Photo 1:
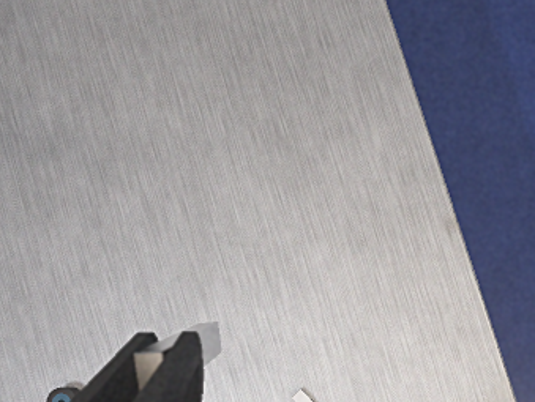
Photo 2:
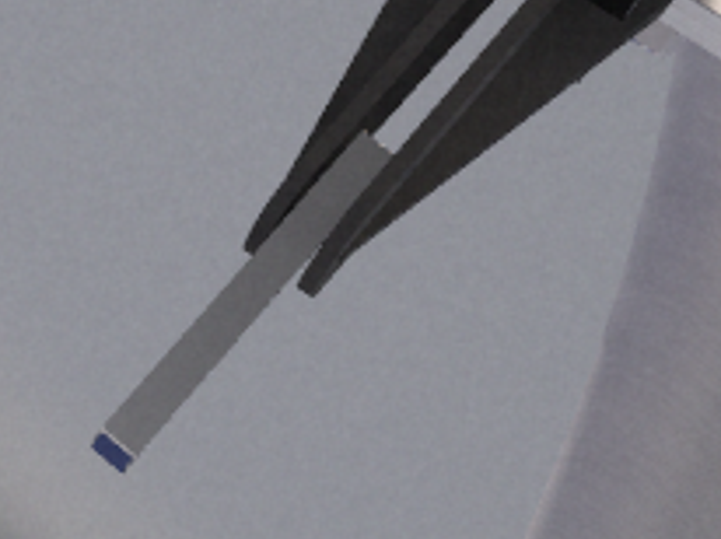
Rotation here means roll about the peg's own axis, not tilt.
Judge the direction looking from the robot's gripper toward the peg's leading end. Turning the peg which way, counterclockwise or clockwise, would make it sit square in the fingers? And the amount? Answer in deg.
clockwise, 5.5°
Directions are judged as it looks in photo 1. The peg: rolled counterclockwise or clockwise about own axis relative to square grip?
counterclockwise
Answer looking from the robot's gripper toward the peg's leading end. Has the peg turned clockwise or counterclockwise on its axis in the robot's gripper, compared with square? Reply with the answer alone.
counterclockwise
